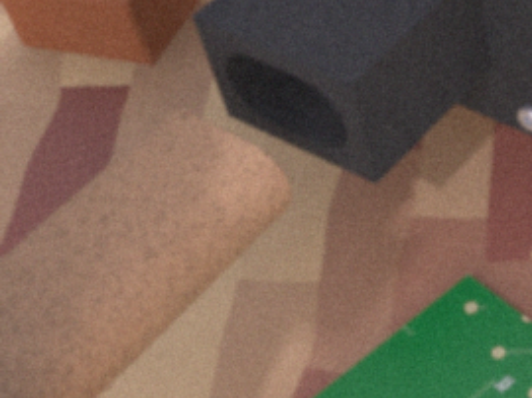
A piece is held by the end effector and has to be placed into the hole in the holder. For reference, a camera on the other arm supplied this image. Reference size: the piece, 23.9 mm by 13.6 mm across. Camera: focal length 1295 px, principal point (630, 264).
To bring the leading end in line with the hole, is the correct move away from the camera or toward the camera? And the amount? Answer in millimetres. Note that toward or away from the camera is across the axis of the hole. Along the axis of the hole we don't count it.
away, 5 mm
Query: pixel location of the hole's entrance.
(285, 101)
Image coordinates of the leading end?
(231, 157)
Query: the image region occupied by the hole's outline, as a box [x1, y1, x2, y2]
[225, 53, 346, 148]
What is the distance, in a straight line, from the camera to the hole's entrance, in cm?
21.4 cm
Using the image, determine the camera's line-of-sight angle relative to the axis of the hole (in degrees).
63°
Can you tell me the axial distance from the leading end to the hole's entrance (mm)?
16 mm
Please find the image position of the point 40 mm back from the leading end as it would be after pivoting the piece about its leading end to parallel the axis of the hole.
(25, 345)
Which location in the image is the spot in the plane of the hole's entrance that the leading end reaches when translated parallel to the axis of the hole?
(300, 95)
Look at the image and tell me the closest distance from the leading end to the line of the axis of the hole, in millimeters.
5 mm
